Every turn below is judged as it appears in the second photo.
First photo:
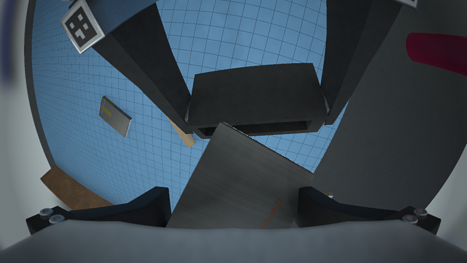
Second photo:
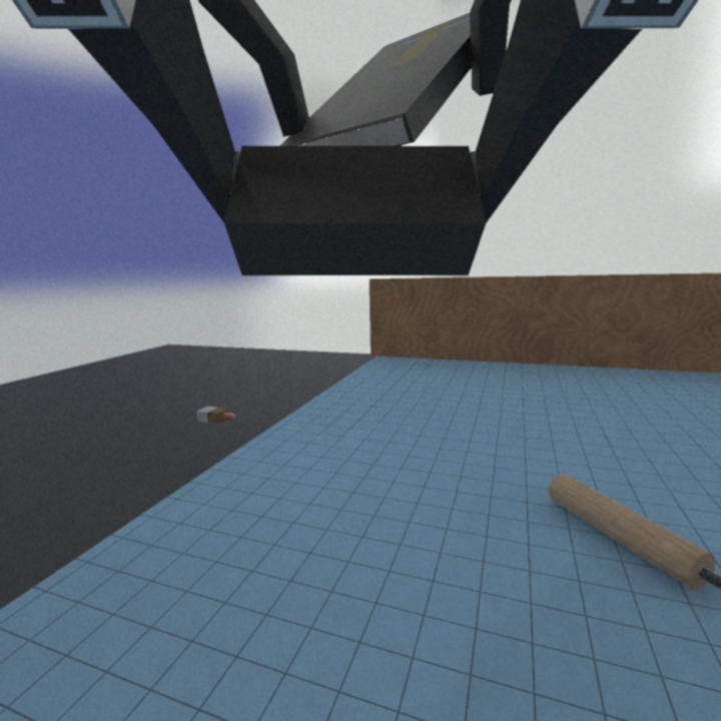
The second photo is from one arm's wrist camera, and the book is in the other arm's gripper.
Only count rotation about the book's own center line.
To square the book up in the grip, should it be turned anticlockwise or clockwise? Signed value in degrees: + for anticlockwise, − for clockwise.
-13.6
